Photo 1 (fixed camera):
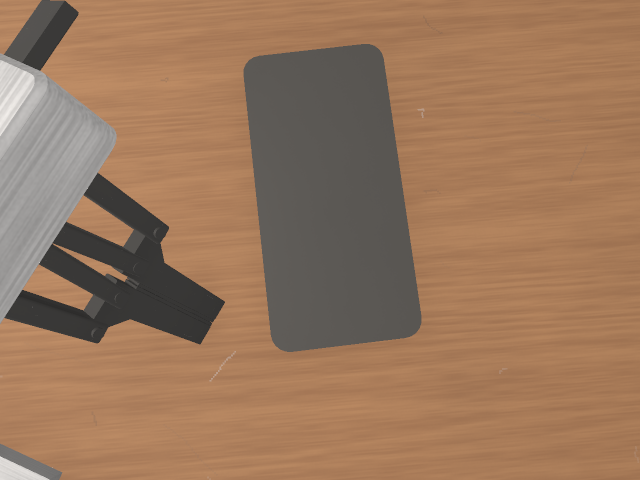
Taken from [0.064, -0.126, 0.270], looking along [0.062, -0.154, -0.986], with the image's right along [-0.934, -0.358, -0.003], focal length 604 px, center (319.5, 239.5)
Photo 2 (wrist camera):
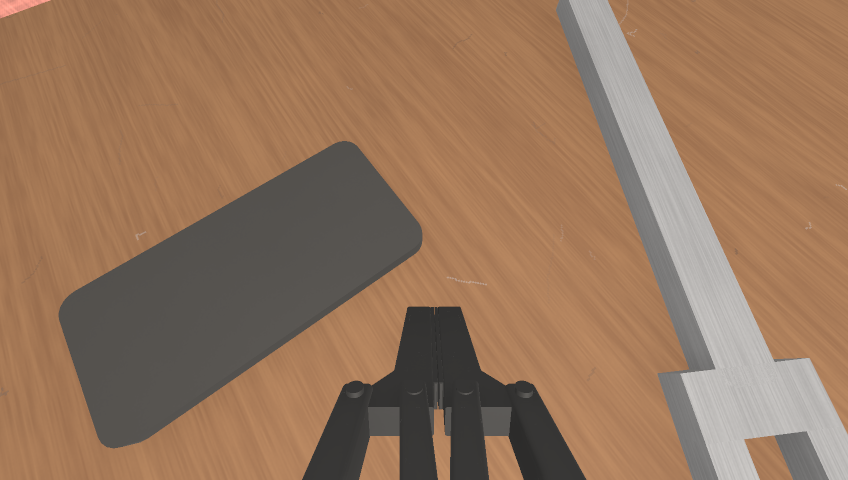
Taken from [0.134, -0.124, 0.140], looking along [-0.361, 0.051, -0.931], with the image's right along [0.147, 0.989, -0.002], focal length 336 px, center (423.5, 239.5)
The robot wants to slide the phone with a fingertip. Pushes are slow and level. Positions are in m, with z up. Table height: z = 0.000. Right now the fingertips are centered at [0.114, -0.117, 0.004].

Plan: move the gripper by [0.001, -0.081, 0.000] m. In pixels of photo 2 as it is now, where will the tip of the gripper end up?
[226, 349]

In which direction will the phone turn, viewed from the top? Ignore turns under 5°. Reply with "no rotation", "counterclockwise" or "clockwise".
clockwise

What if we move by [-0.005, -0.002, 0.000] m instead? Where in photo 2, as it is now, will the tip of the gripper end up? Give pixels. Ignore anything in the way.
[427, 304]
